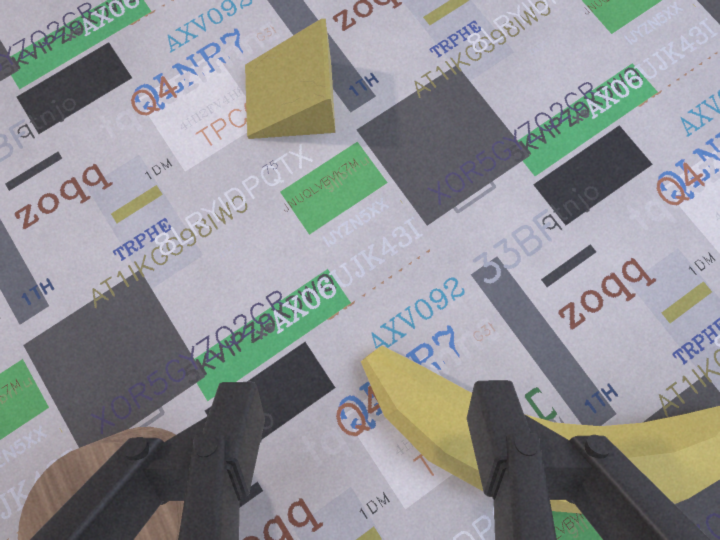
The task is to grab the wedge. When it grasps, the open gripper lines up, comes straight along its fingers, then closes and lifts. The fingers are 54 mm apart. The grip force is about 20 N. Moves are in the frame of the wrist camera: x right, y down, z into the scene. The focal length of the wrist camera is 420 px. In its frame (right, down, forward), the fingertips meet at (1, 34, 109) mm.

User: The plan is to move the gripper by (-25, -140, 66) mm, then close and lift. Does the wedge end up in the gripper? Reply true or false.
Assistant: false

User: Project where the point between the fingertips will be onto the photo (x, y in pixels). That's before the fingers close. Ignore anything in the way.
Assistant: (304, 15)

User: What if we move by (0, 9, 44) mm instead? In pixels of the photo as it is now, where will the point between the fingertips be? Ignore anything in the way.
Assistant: (363, 387)
